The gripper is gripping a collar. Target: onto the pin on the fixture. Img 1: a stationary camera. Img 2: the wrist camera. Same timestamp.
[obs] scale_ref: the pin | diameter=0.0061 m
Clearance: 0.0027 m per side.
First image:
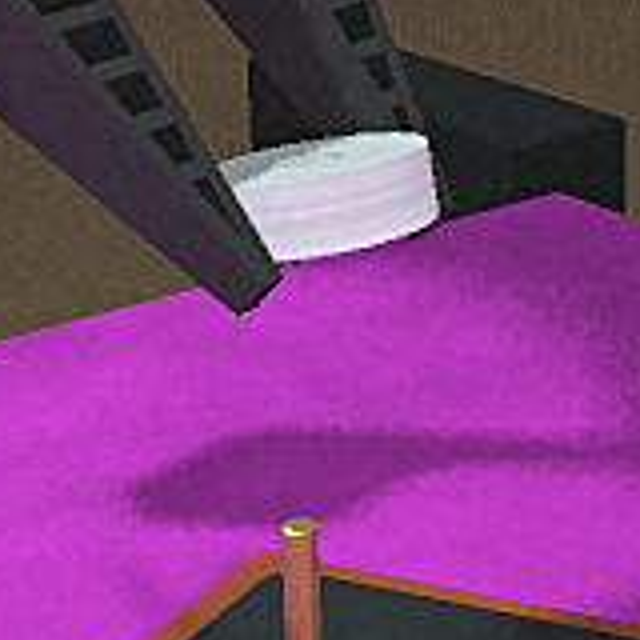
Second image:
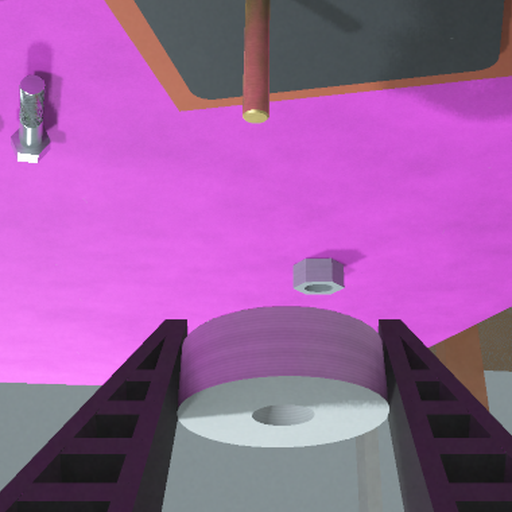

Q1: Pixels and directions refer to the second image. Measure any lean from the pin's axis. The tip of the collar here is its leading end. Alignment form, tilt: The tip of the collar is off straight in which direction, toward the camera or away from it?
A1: The tip is off straight by 11° away from the camera.
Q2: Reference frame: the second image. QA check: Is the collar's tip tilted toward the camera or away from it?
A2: The tip is tilted 11° away from the camera.
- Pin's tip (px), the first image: (299, 524)
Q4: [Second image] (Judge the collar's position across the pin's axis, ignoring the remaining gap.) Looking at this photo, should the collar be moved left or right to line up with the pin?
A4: It should be moved left.
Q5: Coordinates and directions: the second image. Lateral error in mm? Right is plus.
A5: 5.8 mm
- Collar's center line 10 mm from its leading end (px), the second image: (283, 403)
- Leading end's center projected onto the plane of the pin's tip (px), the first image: (331, 515)
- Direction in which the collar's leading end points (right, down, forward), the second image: [-0.02, -0.74, 0.68]
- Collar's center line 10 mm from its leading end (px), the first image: (310, 172)
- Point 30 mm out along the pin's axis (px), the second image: (253, 247)
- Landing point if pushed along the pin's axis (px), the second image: (281, 122)
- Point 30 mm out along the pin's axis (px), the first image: (292, 355)
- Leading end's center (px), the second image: (282, 349)
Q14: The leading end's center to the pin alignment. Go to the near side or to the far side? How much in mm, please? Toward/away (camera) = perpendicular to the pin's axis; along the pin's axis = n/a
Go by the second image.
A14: Near side, 2.0 mm
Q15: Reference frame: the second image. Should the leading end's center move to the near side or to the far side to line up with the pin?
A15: Near side
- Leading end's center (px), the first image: (321, 233)
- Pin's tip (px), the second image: (255, 117)
